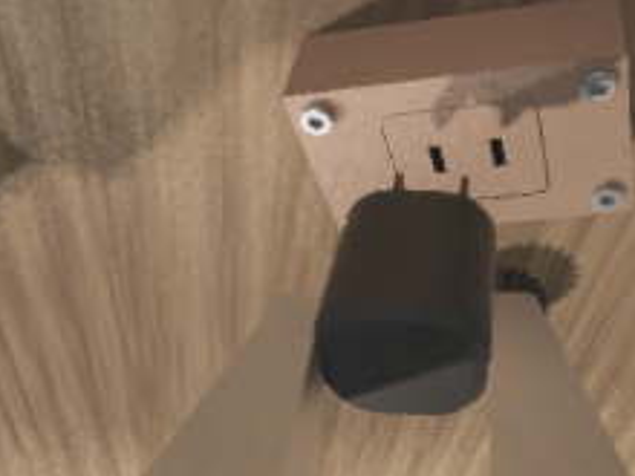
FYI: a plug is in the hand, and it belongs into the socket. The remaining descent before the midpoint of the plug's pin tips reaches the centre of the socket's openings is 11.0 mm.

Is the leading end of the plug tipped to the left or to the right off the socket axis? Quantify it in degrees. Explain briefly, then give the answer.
Leading end at x=433, y=186
30 mm back along its center line: x=413, y=296
If it were straight, that would be at x=420, y=307
The difference has a component of 7.8 px to the left
At about 5.96 px/mm, that's 7.8 / 5.96 = 1.3 mm
Its back end leans asin(1.3 / 30) = 2° that way, so its leading end points to the right
So: 2° right

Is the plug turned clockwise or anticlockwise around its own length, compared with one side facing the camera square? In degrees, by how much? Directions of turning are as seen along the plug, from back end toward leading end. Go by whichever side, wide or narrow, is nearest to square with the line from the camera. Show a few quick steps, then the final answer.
Across its leading end, its midline runs from x=397, y=185 to x=469, y=187
Square to the camera, that would run from x=397, y=179 to x=469, y=193
So it's rolled about 11° anticlockwise
So: 11° anticlockwise

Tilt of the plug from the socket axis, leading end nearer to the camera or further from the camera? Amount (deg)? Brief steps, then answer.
If it were straight, the plug would be seen about 43° from end-on
It's seen about 39° from end-on
Its back end leans 43 - 39 = 4° nearer to the camera, so its leading end points further from the camera
So: 4° further

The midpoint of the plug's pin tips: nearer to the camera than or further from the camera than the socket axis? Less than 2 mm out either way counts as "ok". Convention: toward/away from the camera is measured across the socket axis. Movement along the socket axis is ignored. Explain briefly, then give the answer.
Leading end at x=433, y=186, socket at x=467, y=156
Gap along the axis ≈ 11.0 mm
Pushed straight in, it lands at x=437, y=149
Its miss has a component of 3.4 px nearer to the camera
Scale that way ≈ 3.72 px/mm
Offset = 3.4 / 3.72 = 0.9 mm
So: ok

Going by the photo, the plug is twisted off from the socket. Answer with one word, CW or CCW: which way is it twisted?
CW

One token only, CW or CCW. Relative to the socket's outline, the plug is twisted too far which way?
CW
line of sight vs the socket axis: 41°
